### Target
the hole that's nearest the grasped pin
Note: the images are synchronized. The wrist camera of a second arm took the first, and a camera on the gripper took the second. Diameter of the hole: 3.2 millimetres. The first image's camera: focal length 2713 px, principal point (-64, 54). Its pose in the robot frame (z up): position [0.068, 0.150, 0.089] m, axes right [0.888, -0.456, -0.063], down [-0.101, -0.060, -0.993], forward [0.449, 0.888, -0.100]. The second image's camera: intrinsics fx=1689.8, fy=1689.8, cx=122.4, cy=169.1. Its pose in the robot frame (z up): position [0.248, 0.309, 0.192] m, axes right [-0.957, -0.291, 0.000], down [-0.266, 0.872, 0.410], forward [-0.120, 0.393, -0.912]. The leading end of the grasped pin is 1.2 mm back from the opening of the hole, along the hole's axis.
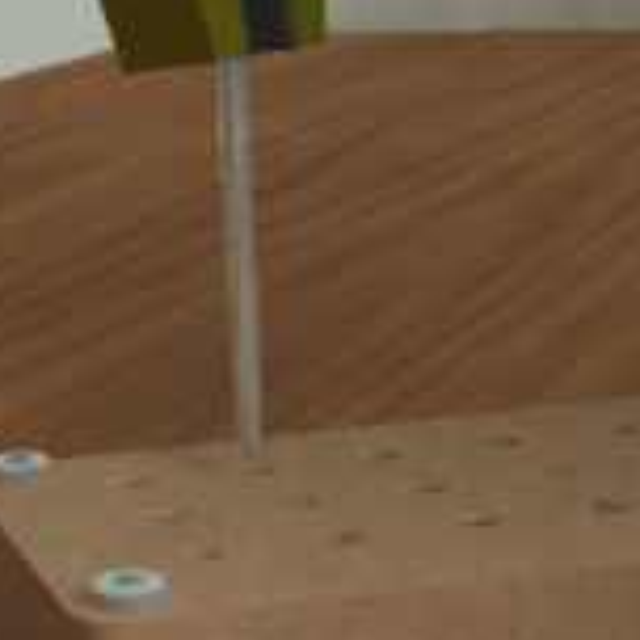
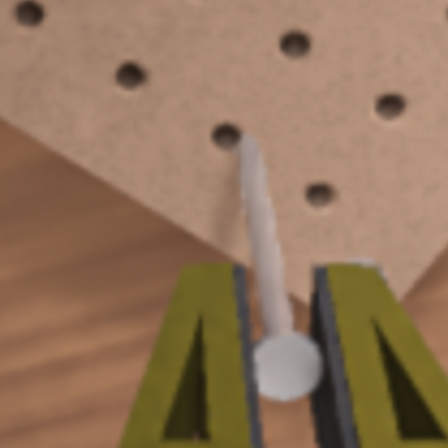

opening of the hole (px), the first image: (256, 468)
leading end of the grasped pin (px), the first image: (251, 462)
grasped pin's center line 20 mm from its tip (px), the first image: (240, 266)
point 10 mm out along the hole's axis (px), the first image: (250, 371)
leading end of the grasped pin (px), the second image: (245, 134)
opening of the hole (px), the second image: (226, 139)
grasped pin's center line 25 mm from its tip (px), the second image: (262, 234)
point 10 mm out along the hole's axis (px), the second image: (231, 176)
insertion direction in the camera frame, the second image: [0.00, -0.41, 0.91]
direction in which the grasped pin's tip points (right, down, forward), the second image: [0.00, -0.41, 0.91]
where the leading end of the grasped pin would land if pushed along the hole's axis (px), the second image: (244, 130)
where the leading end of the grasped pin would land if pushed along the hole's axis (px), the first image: (251, 474)
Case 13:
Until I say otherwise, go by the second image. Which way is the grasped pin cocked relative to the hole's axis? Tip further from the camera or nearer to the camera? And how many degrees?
0°
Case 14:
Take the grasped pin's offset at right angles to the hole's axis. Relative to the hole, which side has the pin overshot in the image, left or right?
Right
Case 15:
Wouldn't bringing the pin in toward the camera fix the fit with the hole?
No
